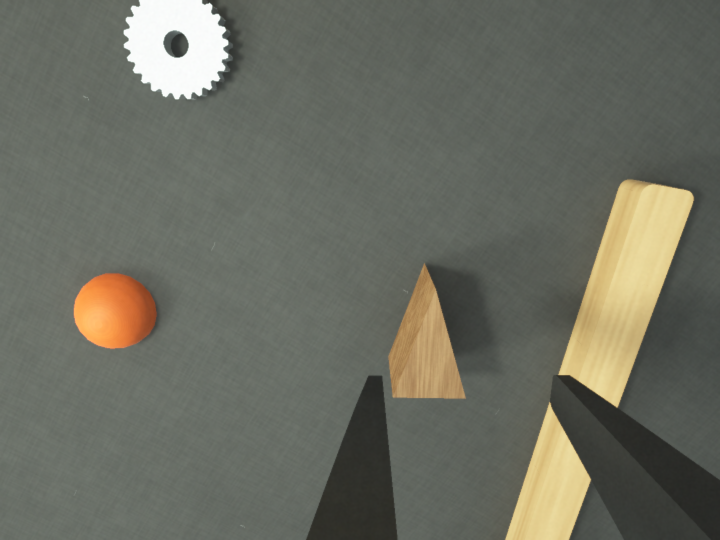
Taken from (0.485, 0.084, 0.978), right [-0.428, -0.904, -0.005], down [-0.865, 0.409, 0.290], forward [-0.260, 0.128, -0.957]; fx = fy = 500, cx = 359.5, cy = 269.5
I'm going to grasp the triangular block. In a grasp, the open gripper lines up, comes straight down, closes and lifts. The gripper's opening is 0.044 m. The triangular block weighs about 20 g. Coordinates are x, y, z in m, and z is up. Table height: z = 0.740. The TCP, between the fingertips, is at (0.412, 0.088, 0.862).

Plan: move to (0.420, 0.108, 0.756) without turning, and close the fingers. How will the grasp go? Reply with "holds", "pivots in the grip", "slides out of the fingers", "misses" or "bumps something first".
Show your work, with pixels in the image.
Open fingertips: (328, 273) and (423, 272)
Their height above the table: 0.016 m
Way in: a finger hits the triangular block at (435, 297).
Answer: bumps something first

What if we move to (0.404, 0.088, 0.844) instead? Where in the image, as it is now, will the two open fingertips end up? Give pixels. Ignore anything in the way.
(391, 379) and (538, 378)

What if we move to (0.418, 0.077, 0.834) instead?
(404, 312) and (547, 312)

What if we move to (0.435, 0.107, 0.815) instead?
(298, 286) and (426, 285)

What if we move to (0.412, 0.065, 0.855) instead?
(461, 341) and (625, 341)

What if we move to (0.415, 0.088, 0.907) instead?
(384, 508) and (638, 508)

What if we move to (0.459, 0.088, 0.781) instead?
(324, 184) and (436, 183)

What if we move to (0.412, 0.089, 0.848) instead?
(378, 363) and (532, 363)
